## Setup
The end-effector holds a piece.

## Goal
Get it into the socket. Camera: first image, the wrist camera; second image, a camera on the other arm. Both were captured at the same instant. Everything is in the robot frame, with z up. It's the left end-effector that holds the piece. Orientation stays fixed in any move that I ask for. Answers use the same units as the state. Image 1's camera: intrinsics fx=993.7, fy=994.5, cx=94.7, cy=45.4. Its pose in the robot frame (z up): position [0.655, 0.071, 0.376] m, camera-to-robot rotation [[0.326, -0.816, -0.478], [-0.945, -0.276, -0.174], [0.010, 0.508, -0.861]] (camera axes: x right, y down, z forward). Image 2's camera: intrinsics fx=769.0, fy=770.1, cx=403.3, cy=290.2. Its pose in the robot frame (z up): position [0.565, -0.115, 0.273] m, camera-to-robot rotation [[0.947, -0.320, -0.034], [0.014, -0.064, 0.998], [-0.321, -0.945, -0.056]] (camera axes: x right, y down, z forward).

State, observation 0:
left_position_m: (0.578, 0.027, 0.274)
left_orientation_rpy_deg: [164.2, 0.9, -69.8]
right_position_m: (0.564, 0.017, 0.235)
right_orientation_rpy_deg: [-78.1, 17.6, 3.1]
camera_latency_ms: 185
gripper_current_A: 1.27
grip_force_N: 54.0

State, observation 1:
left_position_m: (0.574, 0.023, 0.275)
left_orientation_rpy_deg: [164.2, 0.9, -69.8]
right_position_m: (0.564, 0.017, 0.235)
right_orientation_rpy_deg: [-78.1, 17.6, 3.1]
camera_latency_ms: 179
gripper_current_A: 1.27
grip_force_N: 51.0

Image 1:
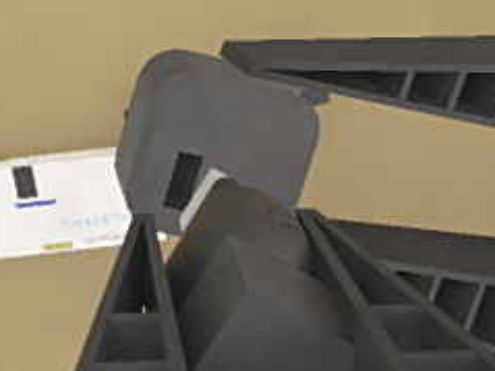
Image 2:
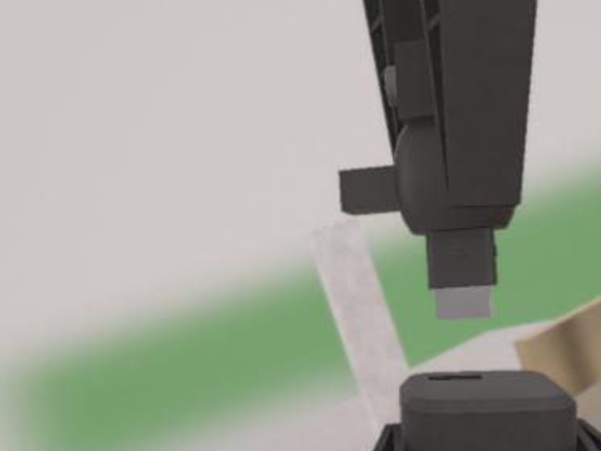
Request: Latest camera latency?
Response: 179 ms
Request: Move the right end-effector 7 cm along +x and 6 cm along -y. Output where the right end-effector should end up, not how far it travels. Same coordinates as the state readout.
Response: (0.634, -0.043, 0.235)
